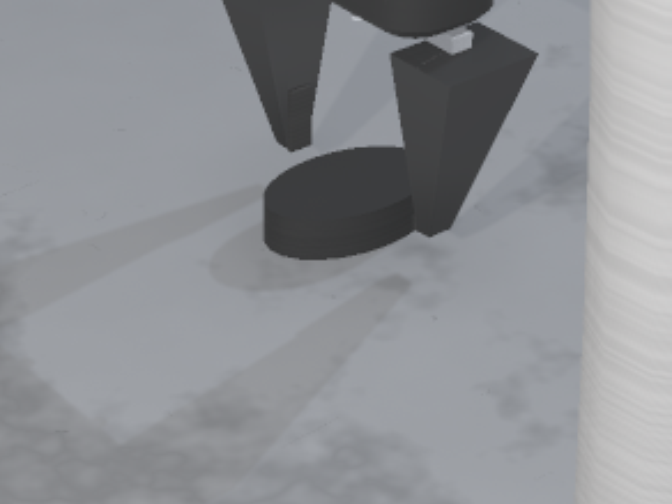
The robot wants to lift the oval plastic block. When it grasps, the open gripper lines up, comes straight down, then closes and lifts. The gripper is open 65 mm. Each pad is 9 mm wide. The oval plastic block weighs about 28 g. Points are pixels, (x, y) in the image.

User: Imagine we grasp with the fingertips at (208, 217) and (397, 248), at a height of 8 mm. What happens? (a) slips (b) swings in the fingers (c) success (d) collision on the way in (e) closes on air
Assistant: a
